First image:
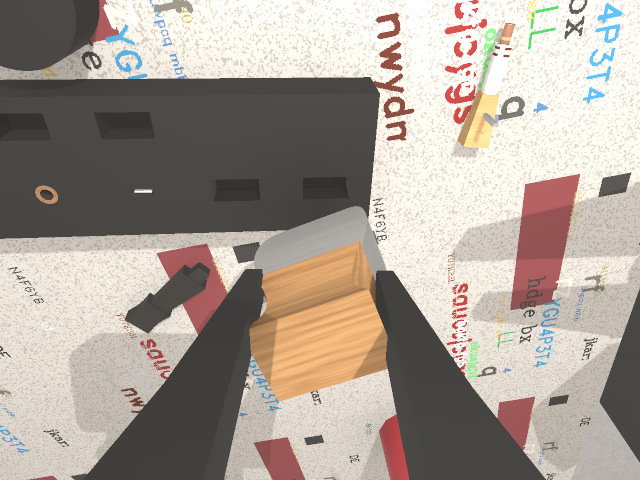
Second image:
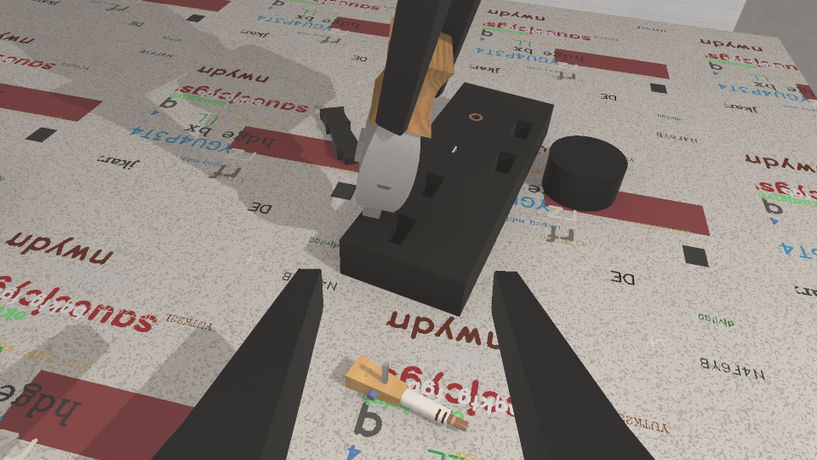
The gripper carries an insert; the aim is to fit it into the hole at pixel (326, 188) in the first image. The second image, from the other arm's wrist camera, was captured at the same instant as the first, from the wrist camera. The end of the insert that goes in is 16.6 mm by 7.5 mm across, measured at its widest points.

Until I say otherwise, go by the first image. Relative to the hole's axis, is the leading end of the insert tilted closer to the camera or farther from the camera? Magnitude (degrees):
farther, 12°

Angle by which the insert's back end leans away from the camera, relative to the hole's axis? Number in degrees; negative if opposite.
-12

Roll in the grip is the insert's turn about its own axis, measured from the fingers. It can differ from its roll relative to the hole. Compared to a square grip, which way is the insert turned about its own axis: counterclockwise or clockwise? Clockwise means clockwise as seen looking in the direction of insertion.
counterclockwise

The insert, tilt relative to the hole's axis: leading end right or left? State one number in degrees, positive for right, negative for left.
3

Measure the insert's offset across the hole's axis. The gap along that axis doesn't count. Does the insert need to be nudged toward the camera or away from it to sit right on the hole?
Toward it

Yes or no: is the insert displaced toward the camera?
No

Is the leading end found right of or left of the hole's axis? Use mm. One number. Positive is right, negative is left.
-4

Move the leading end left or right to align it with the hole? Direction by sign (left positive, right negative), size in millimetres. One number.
-4

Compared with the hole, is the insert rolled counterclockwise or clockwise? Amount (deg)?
counterclockwise, 22°

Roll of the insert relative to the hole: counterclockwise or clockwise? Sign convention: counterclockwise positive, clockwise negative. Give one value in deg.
22
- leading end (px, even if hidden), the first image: (321, 227)
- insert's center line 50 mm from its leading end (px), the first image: (320, 290)
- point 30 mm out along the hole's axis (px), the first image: (333, 230)
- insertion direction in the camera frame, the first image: [-0.07, -0.58, 0.81]
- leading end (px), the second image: (371, 205)
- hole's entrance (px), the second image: (398, 228)
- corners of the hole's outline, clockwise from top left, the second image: (397, 213), (417, 219), (400, 245), (379, 238)
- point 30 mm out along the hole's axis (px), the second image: (402, 173)
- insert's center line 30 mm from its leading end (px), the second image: (388, 151)
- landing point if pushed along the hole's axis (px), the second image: (371, 216)
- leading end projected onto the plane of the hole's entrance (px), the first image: (320, 219)
